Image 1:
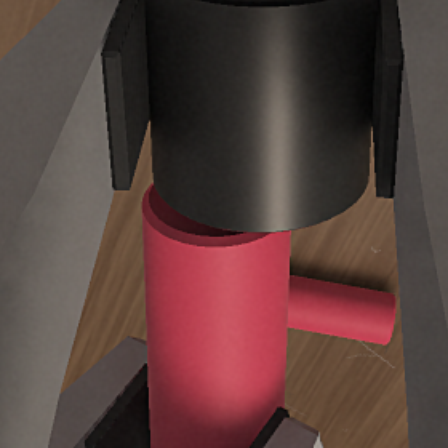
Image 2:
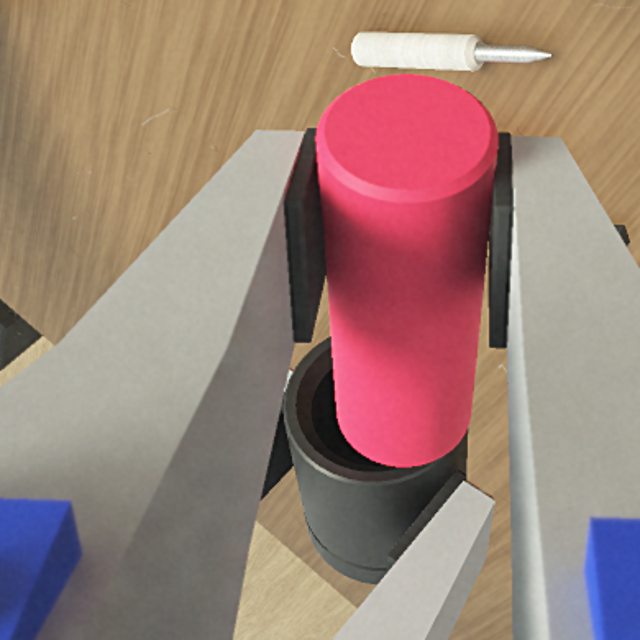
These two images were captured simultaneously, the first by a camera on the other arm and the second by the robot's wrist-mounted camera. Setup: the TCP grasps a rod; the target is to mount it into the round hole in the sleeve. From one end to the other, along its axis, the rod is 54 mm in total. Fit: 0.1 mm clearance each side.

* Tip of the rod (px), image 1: (217,195)
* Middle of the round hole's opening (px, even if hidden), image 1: (261,173)
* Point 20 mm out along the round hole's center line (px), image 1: (261,304)
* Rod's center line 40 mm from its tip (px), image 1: (217,432)
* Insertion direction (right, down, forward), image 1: [0.02, -0.91, -0.42]
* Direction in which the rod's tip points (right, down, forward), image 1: [0.03, -0.90, -0.44]
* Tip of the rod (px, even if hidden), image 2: (404,409)
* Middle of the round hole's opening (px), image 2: (376,399)
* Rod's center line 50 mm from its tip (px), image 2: (407,157)
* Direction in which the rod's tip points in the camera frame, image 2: [-0.03, 0.65, 0.76]
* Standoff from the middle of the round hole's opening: 3.1 mm
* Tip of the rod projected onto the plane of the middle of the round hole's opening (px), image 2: (404,421)
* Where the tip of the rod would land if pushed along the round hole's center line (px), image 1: (216,173)
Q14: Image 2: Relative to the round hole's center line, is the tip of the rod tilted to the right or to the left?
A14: Left
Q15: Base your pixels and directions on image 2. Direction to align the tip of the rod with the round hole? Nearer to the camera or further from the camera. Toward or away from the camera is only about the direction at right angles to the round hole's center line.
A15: Further
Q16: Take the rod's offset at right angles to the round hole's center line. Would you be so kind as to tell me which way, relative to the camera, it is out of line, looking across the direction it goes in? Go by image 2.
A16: Toward the camera
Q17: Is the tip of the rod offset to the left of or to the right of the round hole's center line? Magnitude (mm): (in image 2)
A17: Right, 3.9 mm
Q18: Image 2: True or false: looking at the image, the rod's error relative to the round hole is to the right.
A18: True
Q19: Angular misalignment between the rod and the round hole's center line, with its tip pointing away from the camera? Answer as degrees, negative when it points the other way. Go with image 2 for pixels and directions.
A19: -1
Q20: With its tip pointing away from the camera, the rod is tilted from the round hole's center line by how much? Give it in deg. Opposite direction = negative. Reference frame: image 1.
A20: -2
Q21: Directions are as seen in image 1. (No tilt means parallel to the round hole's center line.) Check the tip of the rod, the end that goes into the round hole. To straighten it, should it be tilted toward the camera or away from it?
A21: Away from it
